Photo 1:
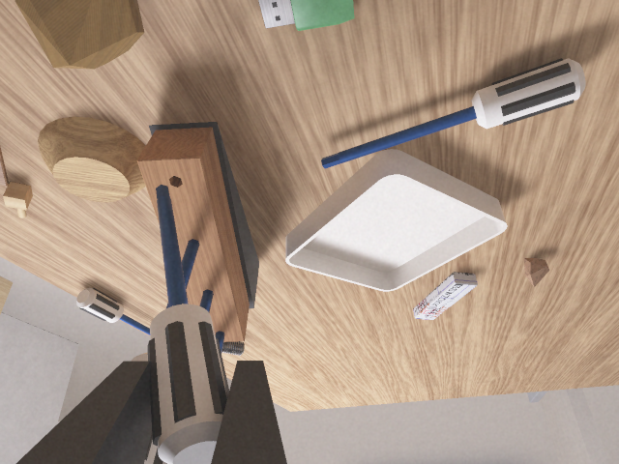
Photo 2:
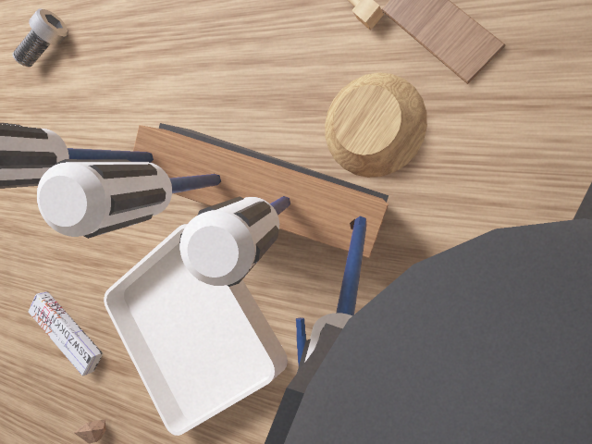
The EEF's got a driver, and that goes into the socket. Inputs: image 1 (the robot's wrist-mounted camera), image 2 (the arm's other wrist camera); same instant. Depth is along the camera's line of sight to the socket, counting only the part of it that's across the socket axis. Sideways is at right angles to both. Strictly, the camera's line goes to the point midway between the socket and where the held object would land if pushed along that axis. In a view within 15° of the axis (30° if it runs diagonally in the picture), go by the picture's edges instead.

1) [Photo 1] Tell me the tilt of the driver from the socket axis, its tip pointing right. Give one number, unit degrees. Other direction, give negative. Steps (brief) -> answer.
Tip at (162, 189)
50 mm back along its center line: (172, 260)
If it were straight, that would be at (125, 266)
The difference has a component of 39.9 px right
At about 2.93 px/mm, that's 39.9 / 2.93 = 13.6 mm
Its tail end leans asin(13.6 / 50) = 16° that way, so its tip points left
So: -16
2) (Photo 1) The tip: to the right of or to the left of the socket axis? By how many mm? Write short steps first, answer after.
Tip at (162, 189), socket at (175, 181)
Gap along the axis ≈ 8.2 mm
Pushed straight in, it lands at (167, 179)
Its miss has a component of 8.6 px left
Scale that way ≈ 2.28 px/mm
Offset = 8.6 / 2.28 = 3.8 mm
So: 3.8 mm left
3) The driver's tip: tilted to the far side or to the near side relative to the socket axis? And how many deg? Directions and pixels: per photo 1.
10° to the far side
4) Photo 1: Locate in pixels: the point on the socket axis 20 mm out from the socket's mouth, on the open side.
(164, 206)
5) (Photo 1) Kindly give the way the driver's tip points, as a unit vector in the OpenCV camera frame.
[-0.33, -0.59, 0.74]
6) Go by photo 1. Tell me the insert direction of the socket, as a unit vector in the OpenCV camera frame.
[-0.01, -0.63, 0.78]
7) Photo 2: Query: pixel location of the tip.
(361, 221)
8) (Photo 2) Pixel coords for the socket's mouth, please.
(355, 225)
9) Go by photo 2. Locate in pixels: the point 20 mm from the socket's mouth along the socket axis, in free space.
(357, 231)
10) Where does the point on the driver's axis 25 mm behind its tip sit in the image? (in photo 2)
(356, 246)
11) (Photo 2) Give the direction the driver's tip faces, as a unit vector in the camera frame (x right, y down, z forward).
[0.22, -0.44, 0.87]
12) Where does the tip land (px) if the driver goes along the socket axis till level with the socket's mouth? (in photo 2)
(360, 218)
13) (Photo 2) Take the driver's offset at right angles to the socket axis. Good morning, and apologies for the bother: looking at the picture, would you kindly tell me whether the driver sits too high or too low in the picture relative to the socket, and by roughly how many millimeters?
Too high, by 3.3 mm
